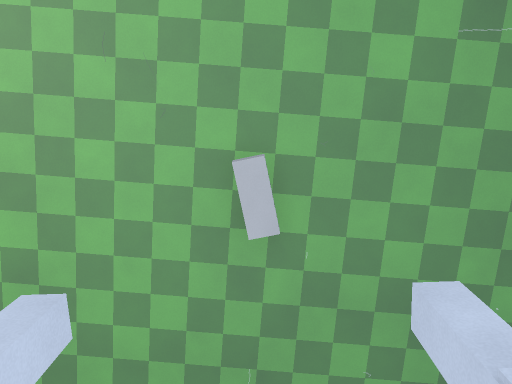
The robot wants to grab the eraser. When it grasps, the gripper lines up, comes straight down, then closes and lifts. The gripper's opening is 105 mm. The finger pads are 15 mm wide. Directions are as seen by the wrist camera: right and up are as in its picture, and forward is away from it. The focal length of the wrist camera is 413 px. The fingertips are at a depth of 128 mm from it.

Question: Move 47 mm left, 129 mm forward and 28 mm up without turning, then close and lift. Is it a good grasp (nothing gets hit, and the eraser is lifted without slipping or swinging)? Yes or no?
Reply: No

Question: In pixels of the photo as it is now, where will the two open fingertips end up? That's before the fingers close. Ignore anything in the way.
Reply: [88, 208] and [256, 202]

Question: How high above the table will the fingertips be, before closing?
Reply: 8 mm

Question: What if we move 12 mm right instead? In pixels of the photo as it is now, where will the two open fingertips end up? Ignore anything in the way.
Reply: [108, 314] and [448, 304]

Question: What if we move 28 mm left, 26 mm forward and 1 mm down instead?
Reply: [26, 296] and [307, 287]

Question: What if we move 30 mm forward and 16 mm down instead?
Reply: [106, 333] and [380, 325]

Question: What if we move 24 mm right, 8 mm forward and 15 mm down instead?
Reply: [155, 353] and [475, 344]

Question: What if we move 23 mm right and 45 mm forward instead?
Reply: [174, 282] and [425, 274]

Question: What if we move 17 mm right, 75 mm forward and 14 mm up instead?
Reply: [173, 241] and [387, 234]

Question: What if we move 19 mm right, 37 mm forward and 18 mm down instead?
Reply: [159, 331] and [423, 323]

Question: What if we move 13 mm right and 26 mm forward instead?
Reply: [136, 293] and [419, 284]
